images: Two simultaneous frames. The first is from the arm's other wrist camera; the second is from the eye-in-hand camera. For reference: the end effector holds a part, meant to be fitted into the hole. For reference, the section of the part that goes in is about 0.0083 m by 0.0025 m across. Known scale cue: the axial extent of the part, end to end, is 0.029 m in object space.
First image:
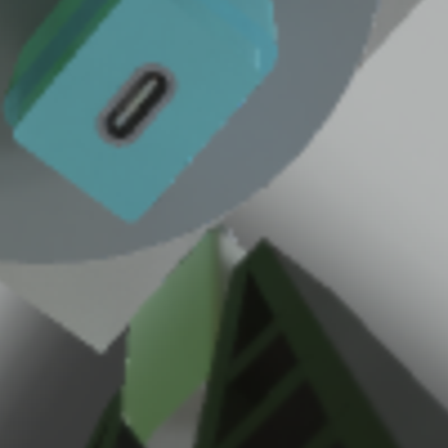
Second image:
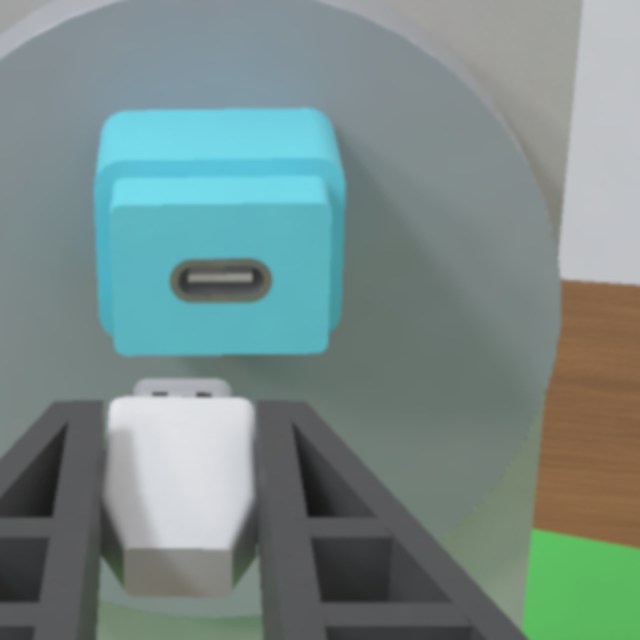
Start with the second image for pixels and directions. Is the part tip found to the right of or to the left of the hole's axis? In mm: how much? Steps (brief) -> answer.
Tip at (182, 390), hole at (220, 280)
Gap along the axis ≈ 37.6 mm
Pushed straight in, it lands at (183, 228)
Its miss has a component of 36.3 px left
Scale that way ≈ 9.56 px/mm
Offset = 36.3 / 9.56 = 3.8 mm
Final answer: left, 3.8 mm
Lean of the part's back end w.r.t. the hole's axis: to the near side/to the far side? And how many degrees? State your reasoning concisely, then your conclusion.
If it were straight, the part would be seen about 27° from end-on
It's seen about 27° from end-on
Its back end leans 27 - 27 = 0°
Final answer: 0°
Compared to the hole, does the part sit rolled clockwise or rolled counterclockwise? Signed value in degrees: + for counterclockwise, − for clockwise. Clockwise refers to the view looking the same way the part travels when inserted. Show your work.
Across its tip, its midline runs from (134, 390) to (230, 391)
Matched to the hole, that would run from (134, 391) to (230, 390)
So it's rolled about 1° clockwise
Final answer: -1
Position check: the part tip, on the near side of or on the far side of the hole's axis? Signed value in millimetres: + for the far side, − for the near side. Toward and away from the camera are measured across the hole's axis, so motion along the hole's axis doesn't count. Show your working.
The second image: tip at (182, 390), hole at (220, 280)
The first image: tip at (198, 260), hole at (136, 105)
Let g be the gap along the axis, d the offset away from the second image's camera, and s the offset to the right in the second image
s ≈ -3.8 mm
In the second image it looks 9.2 mm out along the axis: 0.39 g + 0.92 d + 0.02 s = 9.2
In the first image it looks 12.8 mm out along the axis: 0.34 g - 0.49 d + 0.8 s = 12.8
Solving: g = 37.9 mm, d = -6.0 mm
Final answer: -6.0
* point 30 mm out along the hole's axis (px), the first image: (122, 217)
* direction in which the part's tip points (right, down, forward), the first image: [-0.01, -0.48, 0.88]
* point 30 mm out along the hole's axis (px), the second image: (226, 411)
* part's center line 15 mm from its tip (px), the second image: (180, 477)
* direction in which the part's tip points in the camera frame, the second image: [0.01, -0.49, 0.87]
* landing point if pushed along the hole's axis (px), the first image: (201, 111)
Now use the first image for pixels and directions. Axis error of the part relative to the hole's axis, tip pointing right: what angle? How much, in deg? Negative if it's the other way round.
0
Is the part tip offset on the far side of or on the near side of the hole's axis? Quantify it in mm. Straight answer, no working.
far side, 0.2 mm
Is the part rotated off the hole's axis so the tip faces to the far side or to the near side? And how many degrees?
0°
